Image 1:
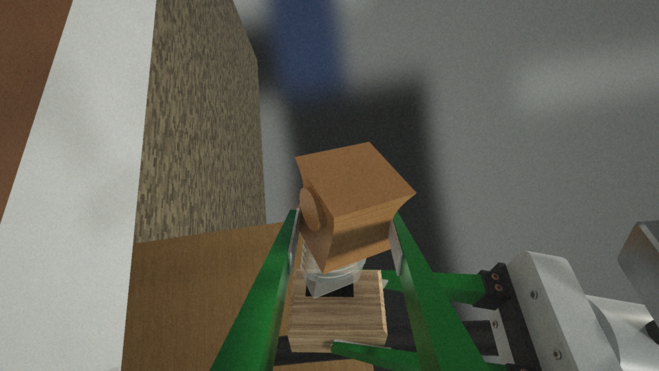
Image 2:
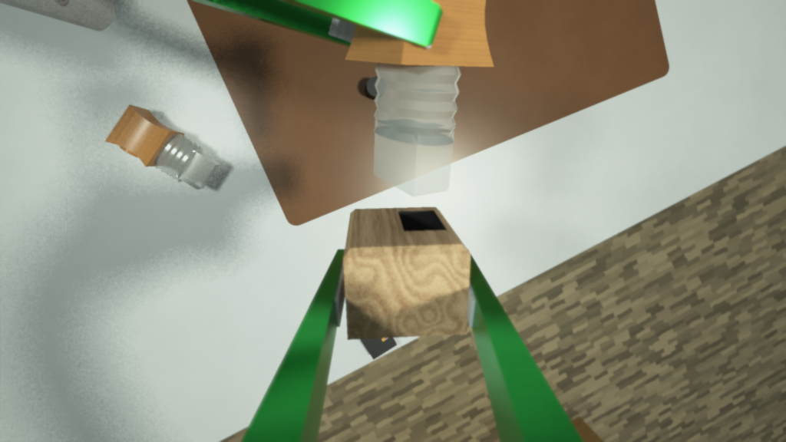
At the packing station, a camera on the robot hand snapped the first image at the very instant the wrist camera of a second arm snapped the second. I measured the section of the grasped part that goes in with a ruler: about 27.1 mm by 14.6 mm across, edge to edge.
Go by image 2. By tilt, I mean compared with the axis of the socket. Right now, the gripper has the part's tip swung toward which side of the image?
Left
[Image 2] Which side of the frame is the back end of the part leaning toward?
Right
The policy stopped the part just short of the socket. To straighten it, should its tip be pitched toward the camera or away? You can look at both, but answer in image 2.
Its tip should be pitched toward the camera.
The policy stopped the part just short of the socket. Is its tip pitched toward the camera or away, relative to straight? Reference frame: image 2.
Its tip is pitched away from the camera.
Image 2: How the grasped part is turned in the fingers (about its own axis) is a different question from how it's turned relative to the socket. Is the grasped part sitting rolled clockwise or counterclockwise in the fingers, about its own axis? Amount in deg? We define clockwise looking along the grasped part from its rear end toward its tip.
28° counterclockwise
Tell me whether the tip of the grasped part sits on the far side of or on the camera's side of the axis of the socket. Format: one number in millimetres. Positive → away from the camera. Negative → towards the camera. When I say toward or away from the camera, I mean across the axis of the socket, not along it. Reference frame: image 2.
-0.7
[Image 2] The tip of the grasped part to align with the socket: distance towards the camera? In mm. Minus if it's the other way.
-0.7
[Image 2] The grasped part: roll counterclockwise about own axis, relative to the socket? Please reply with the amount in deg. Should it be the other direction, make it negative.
28
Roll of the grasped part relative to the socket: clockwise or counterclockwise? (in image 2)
counterclockwise
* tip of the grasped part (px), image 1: (329, 279)
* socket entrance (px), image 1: (329, 284)
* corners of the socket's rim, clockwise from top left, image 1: (307, 272), (353, 273), (353, 297), (305, 296)
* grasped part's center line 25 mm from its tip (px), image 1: (336, 251)
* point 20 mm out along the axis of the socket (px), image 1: (329, 266)
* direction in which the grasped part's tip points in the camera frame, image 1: [-0.12, 0.73, 0.67]
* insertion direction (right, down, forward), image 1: [0.01, 0.71, 0.71]
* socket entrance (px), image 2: (420, 219)
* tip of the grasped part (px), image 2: (409, 183)
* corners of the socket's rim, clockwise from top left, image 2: (397, 211), (433, 210), (447, 230), (403, 231)
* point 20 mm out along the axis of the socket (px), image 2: (420, 166)
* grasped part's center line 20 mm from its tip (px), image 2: (412, 127)
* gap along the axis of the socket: 14.1 mm
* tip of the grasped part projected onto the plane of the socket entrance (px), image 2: (409, 220)
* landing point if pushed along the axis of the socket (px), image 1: (330, 291)
